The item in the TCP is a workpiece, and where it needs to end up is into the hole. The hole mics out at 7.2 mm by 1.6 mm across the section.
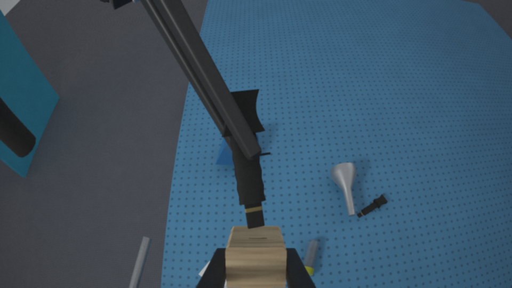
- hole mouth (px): (257, 238)
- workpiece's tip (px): (256, 227)
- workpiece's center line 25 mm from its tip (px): (246, 161)
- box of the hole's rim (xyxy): [248, 237, 267, 238]
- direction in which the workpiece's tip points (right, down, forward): [0.14, 0.99, 0.00]
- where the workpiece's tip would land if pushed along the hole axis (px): (256, 240)
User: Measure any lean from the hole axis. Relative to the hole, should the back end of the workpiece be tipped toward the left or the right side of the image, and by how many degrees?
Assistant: Toward the right side, 8 degrees
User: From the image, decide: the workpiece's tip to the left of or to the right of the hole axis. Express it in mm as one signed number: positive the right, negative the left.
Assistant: -0.6
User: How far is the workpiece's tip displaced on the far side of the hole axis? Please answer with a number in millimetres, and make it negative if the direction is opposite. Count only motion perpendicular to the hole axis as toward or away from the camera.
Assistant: -2.5
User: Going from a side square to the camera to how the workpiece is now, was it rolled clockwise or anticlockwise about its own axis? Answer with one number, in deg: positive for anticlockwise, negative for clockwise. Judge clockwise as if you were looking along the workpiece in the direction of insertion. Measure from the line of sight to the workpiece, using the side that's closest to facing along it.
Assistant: 10
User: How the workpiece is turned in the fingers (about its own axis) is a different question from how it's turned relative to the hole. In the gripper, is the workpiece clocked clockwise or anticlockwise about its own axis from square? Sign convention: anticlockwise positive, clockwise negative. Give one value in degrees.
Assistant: -8
